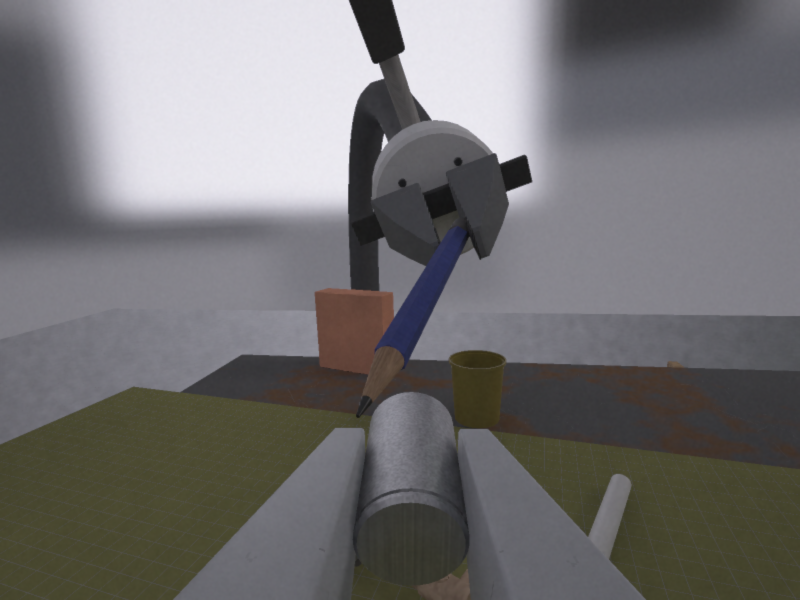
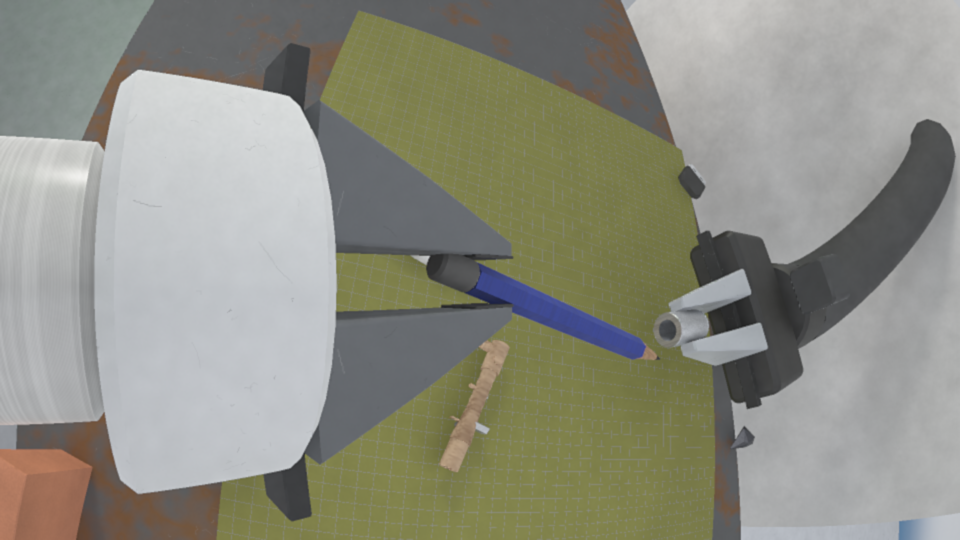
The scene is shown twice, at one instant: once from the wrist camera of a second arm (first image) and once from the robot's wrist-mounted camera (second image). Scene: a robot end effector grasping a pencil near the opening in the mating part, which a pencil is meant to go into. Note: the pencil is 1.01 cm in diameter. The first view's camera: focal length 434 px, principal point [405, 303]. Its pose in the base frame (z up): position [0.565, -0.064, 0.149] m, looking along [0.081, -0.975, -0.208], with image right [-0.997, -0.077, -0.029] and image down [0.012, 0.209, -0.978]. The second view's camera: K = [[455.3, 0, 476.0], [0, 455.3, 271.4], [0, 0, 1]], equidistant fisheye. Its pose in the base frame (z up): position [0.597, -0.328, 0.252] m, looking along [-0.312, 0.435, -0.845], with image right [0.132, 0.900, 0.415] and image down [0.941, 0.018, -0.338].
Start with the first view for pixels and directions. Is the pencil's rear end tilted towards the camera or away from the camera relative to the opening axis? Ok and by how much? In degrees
13° towards
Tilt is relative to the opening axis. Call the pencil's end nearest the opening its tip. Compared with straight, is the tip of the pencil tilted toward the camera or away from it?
The tip is tilted 13° away from the camera.
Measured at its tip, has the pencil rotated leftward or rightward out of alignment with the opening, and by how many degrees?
Leftward, 15°
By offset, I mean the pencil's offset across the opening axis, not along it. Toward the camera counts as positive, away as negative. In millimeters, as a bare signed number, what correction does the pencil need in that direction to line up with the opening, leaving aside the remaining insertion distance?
4.7
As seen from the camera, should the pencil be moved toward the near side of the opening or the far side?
near
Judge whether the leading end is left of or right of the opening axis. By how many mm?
12.4 mm left
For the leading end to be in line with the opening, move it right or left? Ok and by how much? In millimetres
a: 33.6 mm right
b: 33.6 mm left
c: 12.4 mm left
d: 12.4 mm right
d
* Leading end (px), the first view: [357, 416]
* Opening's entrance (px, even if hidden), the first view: [411, 427]
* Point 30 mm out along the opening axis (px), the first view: [411, 363]
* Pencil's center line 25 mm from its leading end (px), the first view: [391, 355]
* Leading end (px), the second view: [659, 358]
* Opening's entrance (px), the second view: [667, 330]
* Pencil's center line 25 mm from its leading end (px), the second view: [634, 348]
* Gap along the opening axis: 8.9 mm
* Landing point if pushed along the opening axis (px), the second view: [668, 356]
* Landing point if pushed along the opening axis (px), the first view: [352, 439]
